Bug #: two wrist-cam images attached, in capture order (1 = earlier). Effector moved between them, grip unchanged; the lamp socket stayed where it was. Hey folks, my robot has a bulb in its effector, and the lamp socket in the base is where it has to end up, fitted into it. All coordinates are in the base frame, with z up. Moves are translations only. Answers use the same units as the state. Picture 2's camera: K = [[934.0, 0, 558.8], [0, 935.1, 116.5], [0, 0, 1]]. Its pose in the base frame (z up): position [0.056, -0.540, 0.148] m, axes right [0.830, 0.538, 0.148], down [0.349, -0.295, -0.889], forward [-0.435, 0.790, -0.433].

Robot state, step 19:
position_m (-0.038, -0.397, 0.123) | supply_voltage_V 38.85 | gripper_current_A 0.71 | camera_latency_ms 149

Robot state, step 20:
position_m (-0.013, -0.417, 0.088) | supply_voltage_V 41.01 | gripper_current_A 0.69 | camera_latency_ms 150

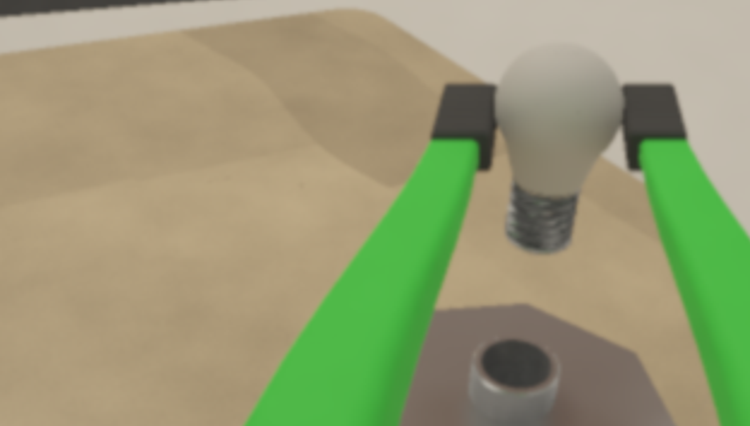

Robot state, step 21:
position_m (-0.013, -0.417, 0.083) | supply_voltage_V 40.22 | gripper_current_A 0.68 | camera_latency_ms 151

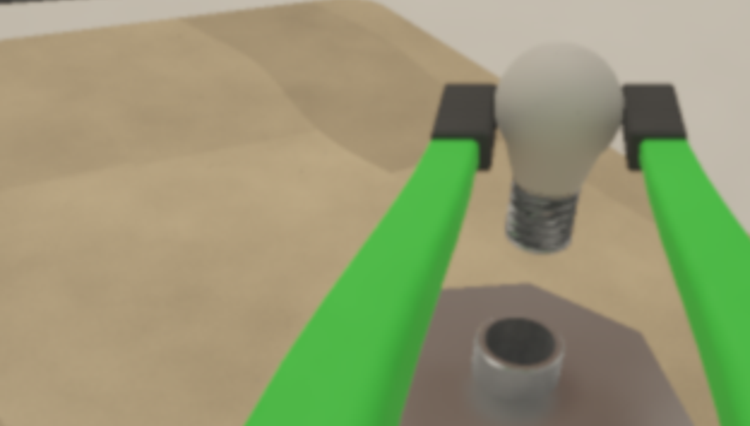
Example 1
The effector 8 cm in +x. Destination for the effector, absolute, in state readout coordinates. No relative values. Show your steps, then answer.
Now at (-0.013, -0.417, 0.083)
Move by (0.080, 0.000, 0.000)
x: -0.013 + 0.080 = 0.067
y: -0.417 + 0.000 = -0.417
z: 0.083 + 0.000 = 0.083
Answer: (0.067, -0.417, 0.083)

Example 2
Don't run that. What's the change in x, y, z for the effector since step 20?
(0.000, 0.000, -0.005)

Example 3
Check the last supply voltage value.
40.22 V
